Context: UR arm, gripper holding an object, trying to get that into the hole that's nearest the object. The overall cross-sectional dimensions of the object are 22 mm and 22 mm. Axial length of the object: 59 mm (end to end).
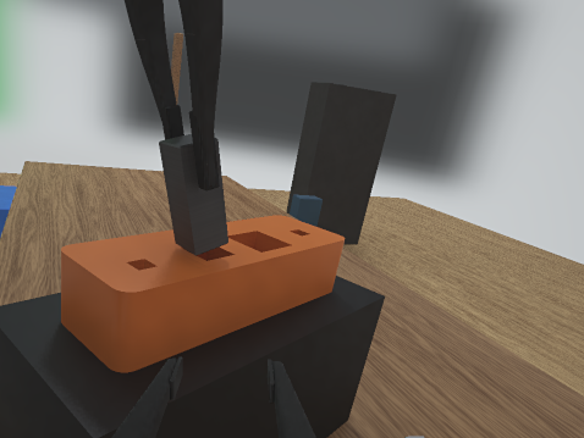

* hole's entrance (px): (207, 251)
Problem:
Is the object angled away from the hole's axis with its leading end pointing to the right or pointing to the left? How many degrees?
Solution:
13.2° right
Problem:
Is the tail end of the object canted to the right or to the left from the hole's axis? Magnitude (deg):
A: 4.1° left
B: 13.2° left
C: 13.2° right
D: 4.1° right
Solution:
B
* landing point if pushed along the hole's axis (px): (200, 252)
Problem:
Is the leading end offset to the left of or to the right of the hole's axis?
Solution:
left
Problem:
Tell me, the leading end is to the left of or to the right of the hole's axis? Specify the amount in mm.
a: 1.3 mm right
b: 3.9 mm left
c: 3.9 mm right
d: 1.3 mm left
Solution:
b
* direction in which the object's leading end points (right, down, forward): [0.09, 0.88, 0.47]
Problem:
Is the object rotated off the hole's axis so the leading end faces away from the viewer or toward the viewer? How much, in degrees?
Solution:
6.7° away
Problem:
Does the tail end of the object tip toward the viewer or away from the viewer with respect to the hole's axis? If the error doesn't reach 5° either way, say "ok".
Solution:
toward
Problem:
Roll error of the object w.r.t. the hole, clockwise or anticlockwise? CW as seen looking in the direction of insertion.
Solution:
clockwise
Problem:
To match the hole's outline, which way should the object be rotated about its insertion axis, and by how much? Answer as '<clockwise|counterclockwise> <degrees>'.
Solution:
counterclockwise 9.2
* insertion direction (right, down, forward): [-0.14, 0.92, 0.36]
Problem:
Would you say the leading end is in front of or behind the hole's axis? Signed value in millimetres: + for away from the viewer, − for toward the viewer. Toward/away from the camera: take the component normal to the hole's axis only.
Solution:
-3.8
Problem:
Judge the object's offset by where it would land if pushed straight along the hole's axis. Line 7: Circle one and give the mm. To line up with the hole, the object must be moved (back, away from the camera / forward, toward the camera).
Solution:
Back, away from the camera, 3.8 mm
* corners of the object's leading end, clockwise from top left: (177, 244), (207, 233), (226, 243), (196, 255)
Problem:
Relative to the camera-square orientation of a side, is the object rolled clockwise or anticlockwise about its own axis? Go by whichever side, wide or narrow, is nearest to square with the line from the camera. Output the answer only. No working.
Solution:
anticlockwise
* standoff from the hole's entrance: 5.0 mm
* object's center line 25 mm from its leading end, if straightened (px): (207, 201)
